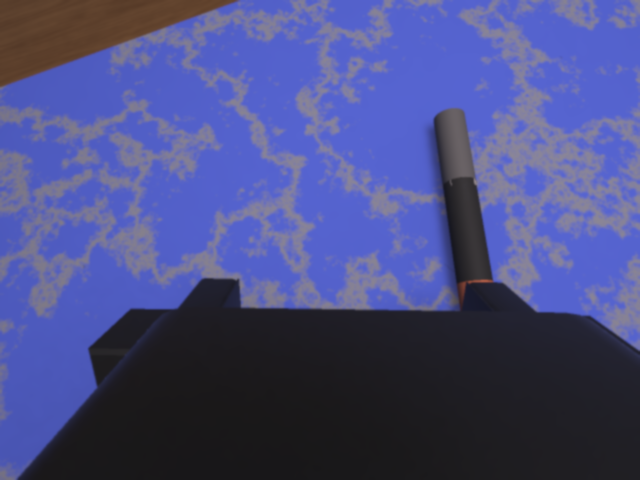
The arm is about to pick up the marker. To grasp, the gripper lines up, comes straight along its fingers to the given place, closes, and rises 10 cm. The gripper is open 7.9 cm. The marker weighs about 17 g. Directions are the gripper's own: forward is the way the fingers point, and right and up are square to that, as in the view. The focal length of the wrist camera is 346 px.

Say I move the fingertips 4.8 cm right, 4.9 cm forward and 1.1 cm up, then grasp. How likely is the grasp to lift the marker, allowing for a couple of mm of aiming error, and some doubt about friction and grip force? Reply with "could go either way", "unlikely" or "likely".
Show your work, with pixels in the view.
Open fingertips: (361, 234) and (527, 236)
Their height above the table: 1.2 cm
Way in: clear.
The fingers overlap it by 1.2 cm from their tips.
Width at the pads: 1.5 cm
Once gripped, the pads press on it about 5° from head-on.
Weight: about 17 g
Center of mass: (467, 239)
The pads can hold that.
Answer: likely
